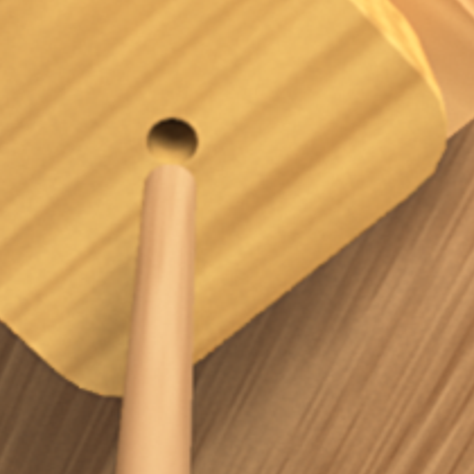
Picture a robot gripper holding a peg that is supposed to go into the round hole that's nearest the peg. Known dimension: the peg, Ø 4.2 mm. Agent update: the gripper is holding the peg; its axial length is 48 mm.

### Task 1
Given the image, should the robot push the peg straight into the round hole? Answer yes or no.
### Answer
Yes. It's lined up and straight, so guide it straight in.
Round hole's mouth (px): (172, 141)
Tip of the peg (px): (170, 187)
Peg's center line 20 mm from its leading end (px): (161, 333)
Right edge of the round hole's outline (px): (198, 142)
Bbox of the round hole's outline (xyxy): [146, 117, 198, 164]
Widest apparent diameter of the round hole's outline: 52 px
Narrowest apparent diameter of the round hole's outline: 47 px
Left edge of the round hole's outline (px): (146, 139)
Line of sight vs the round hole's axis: 25°
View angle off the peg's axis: 29°
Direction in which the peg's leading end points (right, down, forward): [0.04, -0.34, 0.94]
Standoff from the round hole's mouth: 8.9 mm
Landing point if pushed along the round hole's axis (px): (172, 140)
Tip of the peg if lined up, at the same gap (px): (170, 188)
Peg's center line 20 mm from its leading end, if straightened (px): (162, 326)
